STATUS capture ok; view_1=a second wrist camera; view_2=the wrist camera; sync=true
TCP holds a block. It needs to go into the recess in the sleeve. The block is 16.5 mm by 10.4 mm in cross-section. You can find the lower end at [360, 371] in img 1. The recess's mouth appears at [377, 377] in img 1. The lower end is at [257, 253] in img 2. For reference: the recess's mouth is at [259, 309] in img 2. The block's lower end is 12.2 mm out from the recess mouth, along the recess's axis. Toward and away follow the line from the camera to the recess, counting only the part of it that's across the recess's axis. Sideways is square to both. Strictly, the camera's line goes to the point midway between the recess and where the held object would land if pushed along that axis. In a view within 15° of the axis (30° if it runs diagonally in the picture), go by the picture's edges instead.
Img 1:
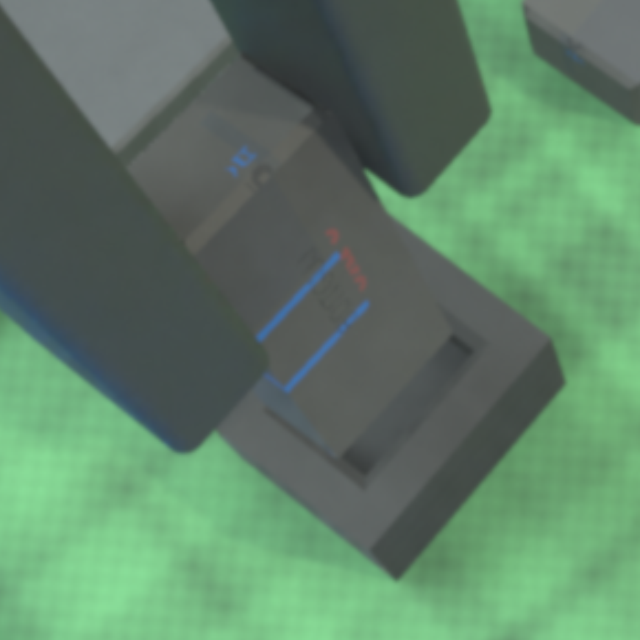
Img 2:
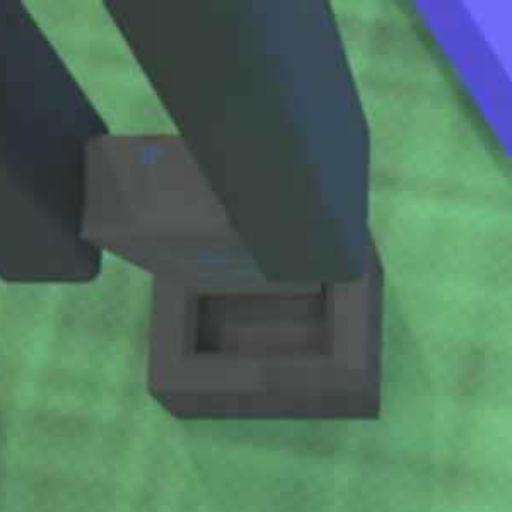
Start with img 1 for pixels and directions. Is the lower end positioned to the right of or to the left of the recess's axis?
Right
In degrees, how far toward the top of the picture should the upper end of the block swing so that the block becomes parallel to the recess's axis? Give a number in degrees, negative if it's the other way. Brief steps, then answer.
Lower end at [360, 371]
30 mm back along its center line: [246, 199]
If it were straight, that would be at [281, 250]
The difference has a component of 53.9 px toward the top of the picture
At about 11.49 px/mm, that's 53.9 / 11.49 = 4.7 mm
Its upper end leans asin(4.7 / 30) = 9° that way, so its lower end points toward the bottom of the picture
Answer: -9
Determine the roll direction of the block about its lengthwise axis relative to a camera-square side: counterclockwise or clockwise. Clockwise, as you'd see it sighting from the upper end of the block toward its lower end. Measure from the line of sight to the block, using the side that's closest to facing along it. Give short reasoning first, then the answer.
Across its lower end, its midline runs from [308, 427] to [411, 316]
Square to the camera, that would run from [294, 412] to [425, 331]
So it's rolled about 18° counterclockwise
Answer: Counterclockwise
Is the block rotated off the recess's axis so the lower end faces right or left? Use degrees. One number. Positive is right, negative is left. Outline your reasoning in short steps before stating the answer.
Lower end at [360, 371]
30 mm back along its center line: [246, 199]
If it were straight, that would be at [281, 250]
The difference has a component of 39.8 px left
At about 12.23 px/mm, that's 39.8 / 12.23 = 3.3 mm
Its upper end leans asin(3.3 / 30) = 6° that way, so its lower end points right
Answer: 6
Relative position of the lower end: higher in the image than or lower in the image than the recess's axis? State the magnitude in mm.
Lower, 3.6 mm
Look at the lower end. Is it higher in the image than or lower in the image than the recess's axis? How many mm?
Lower, 3.6 mm
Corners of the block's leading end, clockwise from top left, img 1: [379, 294], [443, 339], [340, 451], [277, 404]
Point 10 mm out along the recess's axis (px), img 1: [356, 343]
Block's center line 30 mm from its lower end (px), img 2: [179, 199]
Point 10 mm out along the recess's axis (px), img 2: [242, 282]
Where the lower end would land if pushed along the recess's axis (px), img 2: [276, 287]
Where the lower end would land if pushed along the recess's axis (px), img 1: [385, 410]
